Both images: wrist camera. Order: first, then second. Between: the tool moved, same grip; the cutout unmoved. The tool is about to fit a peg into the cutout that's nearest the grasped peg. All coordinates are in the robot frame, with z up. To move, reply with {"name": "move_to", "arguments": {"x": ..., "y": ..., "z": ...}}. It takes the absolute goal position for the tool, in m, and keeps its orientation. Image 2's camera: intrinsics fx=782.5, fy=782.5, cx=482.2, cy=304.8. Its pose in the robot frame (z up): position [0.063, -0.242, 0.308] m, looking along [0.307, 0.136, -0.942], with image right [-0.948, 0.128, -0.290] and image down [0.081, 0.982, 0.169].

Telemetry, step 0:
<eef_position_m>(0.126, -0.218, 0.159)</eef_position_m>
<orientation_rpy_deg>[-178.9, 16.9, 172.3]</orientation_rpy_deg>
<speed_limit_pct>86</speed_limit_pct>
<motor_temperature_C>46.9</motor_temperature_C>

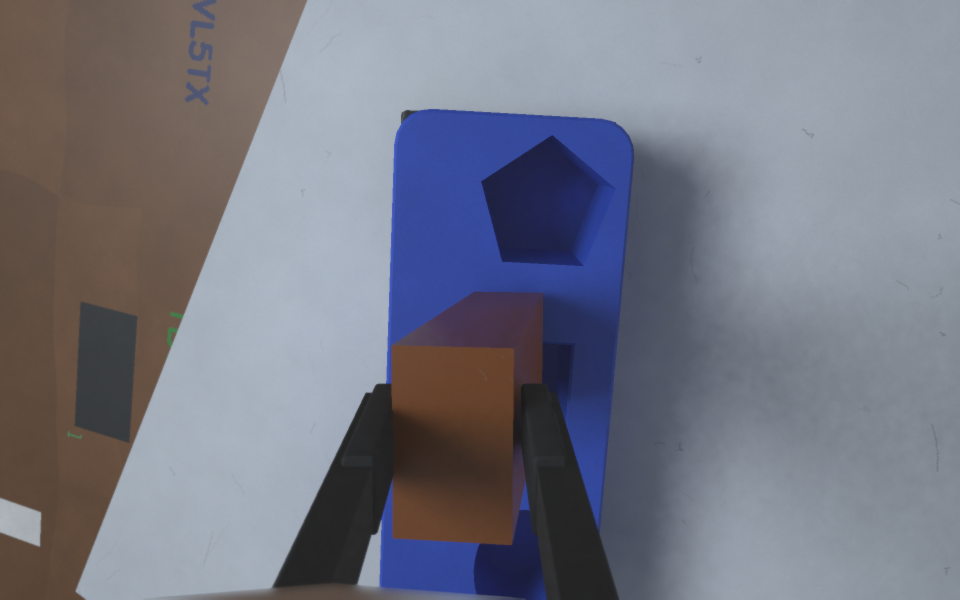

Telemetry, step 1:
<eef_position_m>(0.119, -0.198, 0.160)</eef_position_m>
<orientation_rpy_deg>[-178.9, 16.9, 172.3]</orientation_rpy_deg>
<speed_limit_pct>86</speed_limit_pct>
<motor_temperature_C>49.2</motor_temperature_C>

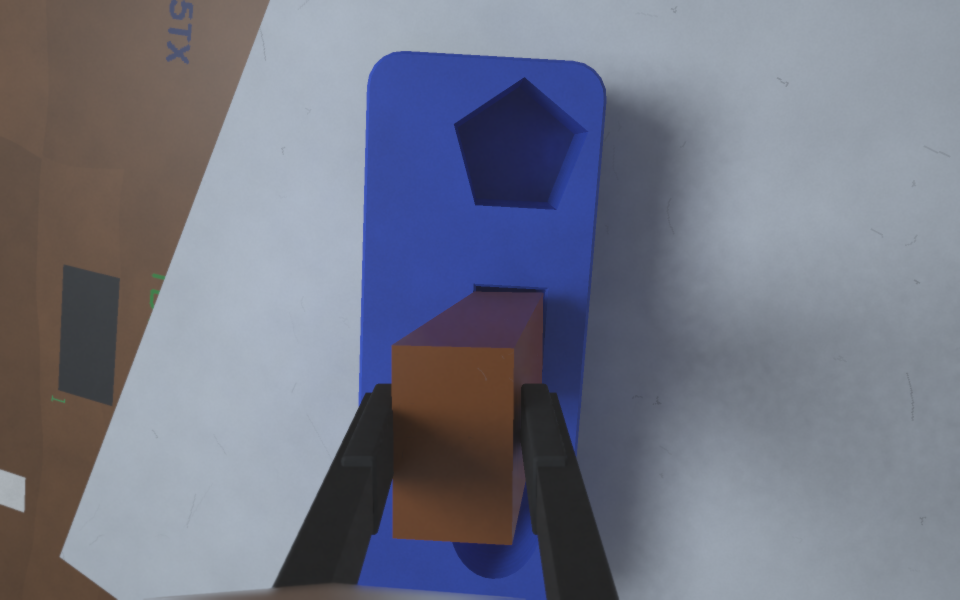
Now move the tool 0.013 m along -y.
{"name": "move_to", "arguments": {"x": 0.119, "y": -0.211, "z": 0.160}}

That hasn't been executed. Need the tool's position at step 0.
(0.126, -0.218, 0.159)

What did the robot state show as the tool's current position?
(0.119, -0.198, 0.160)

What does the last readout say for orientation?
[-178.9, 16.9, 172.3]

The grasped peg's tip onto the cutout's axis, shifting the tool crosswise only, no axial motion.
{"name": "move_to", "arguments": {"x": 0.119, "y": -0.198, "z": 0.160}}
